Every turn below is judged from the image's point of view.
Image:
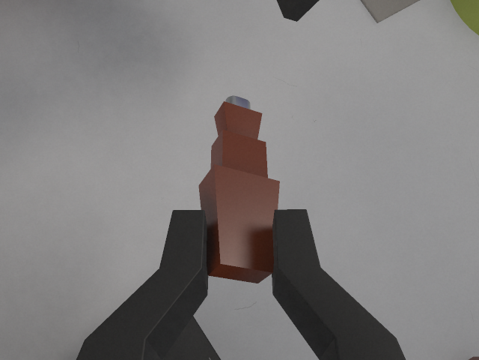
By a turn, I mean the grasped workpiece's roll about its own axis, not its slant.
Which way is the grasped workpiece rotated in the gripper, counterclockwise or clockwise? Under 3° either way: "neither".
Clockwise
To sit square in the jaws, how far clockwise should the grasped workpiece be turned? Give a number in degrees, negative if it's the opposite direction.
-25.4
